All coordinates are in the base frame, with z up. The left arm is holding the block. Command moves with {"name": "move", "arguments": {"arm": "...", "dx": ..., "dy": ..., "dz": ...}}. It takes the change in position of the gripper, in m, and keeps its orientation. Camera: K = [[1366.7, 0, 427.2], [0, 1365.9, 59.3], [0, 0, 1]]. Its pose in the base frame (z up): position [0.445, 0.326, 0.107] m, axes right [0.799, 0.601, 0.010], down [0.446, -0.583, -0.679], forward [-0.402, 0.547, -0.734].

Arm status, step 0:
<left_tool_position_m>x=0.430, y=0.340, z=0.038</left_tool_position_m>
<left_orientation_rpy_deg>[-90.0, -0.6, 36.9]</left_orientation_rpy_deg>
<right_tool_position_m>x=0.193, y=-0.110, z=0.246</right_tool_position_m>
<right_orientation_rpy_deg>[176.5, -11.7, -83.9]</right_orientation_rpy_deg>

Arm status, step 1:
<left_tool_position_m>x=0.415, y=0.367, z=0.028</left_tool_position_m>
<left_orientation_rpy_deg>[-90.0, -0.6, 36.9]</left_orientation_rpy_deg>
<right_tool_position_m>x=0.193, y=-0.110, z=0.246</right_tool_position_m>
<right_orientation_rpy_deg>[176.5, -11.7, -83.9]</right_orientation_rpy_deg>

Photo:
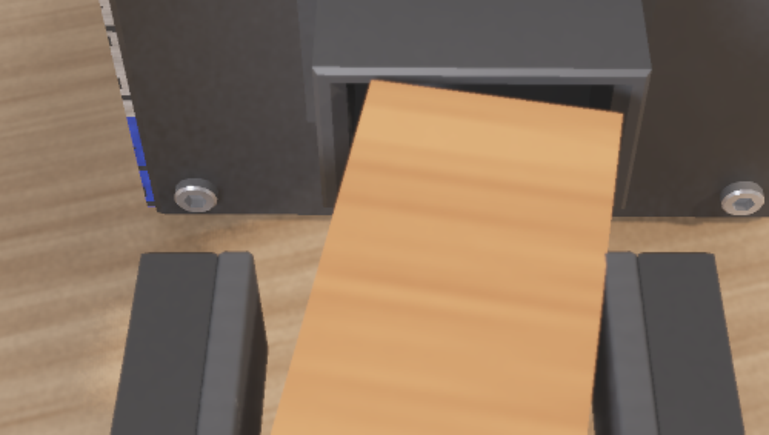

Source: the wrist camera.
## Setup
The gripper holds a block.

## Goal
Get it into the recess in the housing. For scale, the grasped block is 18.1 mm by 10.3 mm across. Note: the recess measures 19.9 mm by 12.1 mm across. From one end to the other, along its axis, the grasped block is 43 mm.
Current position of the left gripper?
x=0.415, y=0.367, z=0.028
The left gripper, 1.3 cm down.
{"name": "move", "arguments": {"arm": "left", "dx": 0.000, "dy": 0.000, "dz": -0.013}}
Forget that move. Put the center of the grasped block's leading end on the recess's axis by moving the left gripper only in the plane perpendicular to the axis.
{"name": "move", "arguments": {"arm": "left", "dx": -0.001, "dy": -0.001, "dz": -0.003}}
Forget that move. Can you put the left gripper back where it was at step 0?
{"name": "move", "arguments": {"arm": "left", "dx": 0.015, "dy": -0.027, "dz": 0.010}}
